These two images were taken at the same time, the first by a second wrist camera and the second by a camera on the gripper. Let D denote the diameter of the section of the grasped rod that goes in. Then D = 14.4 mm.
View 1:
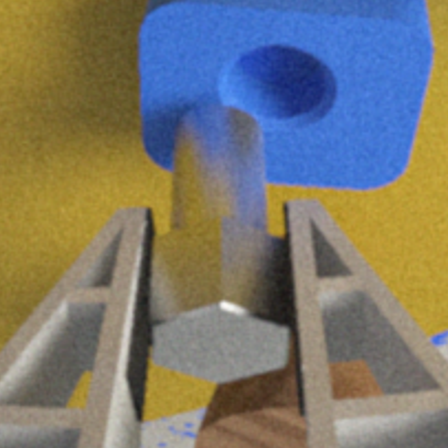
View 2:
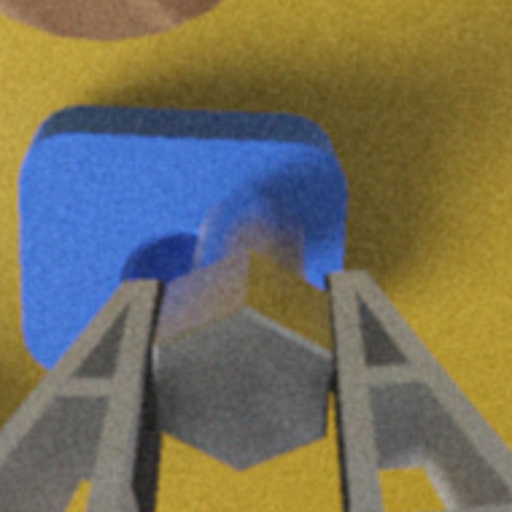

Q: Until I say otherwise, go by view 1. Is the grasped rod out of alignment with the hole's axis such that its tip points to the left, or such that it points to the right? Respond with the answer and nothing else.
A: left
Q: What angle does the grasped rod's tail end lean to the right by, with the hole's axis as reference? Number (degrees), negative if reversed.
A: +5.0
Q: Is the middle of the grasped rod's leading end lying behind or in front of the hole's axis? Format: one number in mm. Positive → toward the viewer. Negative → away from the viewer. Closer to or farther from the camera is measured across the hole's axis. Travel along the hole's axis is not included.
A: -9.2
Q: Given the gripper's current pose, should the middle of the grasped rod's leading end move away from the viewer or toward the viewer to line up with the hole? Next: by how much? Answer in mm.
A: toward, 9.2 mm
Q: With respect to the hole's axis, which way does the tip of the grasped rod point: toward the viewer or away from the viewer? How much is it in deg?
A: away, 0.7°
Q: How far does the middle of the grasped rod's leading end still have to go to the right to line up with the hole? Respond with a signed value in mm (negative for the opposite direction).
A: +8.6
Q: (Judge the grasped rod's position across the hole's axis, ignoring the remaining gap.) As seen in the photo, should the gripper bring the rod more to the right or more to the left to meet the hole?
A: It should bring it more to the right.
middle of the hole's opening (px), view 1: [277, 90]
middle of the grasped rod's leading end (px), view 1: [218, 136]
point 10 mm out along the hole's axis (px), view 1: [274, 134]
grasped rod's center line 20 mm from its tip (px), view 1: [219, 231]
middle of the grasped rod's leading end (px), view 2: [252, 239]
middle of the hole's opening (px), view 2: [186, 288]
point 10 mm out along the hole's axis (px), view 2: [186, 320]
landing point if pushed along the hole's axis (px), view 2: [251, 232]
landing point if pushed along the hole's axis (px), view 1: [220, 125]
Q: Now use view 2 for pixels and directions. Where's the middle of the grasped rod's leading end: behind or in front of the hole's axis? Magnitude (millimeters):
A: in front, 8.2 mm
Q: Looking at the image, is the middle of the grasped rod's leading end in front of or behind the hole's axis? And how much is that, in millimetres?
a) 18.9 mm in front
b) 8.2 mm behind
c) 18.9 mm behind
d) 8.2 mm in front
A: d
